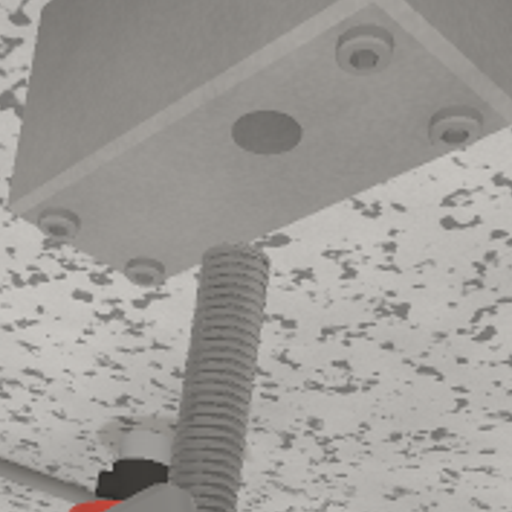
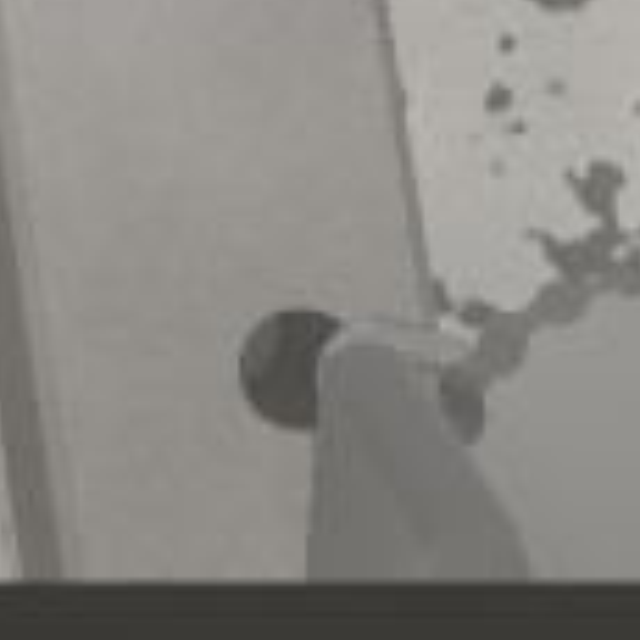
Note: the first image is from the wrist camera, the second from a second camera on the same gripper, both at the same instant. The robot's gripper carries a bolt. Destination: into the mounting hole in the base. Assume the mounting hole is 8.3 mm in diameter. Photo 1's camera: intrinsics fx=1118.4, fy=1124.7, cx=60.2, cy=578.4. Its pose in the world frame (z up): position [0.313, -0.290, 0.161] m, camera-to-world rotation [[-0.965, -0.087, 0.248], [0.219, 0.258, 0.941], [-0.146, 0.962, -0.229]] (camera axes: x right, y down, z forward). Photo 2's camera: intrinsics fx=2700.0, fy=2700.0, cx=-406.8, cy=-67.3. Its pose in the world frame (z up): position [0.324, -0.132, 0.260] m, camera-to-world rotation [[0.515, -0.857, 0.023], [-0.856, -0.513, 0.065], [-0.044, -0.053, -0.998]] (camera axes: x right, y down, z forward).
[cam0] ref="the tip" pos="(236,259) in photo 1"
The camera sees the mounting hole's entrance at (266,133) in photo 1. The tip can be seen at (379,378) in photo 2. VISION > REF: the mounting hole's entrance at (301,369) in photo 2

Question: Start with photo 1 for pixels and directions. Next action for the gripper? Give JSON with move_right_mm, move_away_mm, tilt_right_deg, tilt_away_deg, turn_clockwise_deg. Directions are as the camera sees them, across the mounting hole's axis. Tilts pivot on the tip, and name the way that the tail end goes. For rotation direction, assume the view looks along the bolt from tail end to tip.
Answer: {"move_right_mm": 1.7, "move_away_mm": 0.1, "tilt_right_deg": 1, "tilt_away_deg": 2, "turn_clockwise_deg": 0}
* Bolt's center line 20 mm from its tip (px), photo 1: (212,420)
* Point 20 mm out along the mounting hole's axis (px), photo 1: (248,288)
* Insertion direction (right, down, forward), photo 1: [0.15, -0.96, 0.23]
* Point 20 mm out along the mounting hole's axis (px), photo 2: (374,406)
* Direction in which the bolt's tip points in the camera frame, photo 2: [0.00, 0.05, 1.00]
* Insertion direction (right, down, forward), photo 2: [0.04, 0.05, 1.00]
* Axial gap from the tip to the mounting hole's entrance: 16.6 mm
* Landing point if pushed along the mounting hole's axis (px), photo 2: (317,350)
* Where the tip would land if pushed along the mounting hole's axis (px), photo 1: (252,131)
